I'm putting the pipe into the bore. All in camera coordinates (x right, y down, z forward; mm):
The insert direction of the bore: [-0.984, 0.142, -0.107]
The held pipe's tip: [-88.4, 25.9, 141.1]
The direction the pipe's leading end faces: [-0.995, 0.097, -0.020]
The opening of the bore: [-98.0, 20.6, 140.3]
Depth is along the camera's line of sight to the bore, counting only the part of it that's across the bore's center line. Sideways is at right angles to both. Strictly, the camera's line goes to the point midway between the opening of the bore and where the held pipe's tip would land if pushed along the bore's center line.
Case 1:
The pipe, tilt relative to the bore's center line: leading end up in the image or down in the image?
up
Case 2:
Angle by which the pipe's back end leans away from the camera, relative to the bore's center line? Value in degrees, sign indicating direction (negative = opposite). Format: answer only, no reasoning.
-4.8
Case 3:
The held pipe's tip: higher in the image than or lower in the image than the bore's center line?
lower
